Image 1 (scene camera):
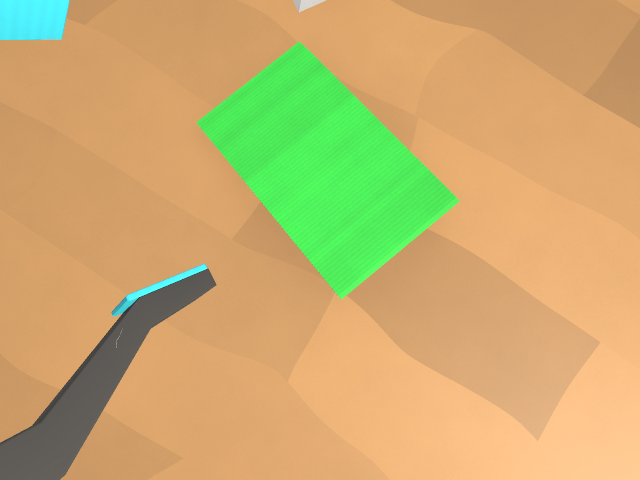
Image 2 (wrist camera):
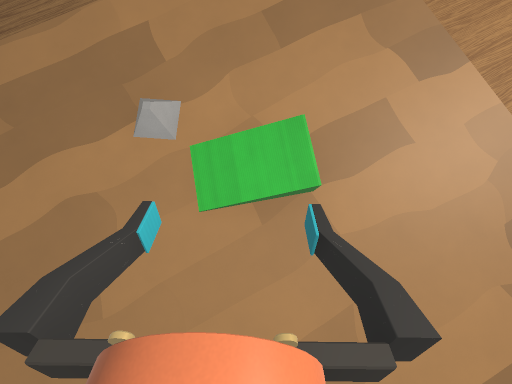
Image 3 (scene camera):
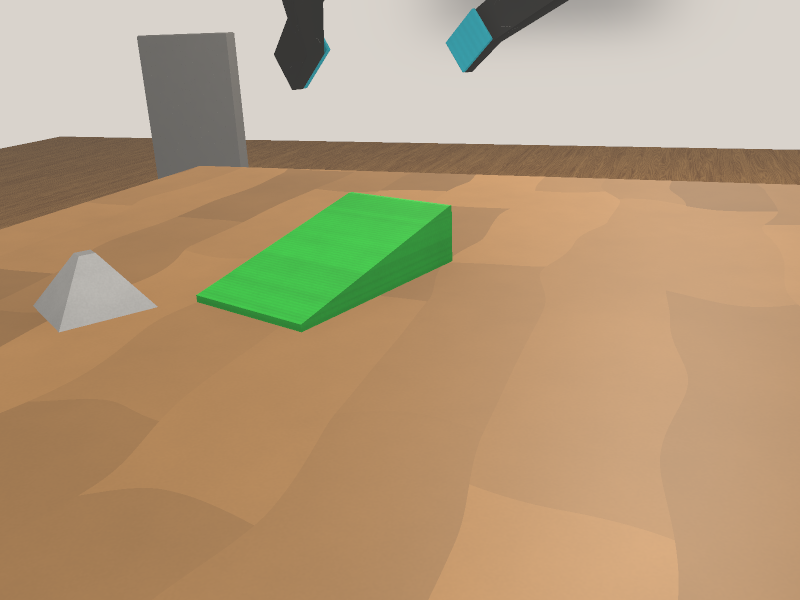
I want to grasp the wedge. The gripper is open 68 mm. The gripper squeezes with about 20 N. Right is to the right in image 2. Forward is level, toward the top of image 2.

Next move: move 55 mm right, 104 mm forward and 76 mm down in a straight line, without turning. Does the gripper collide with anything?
No
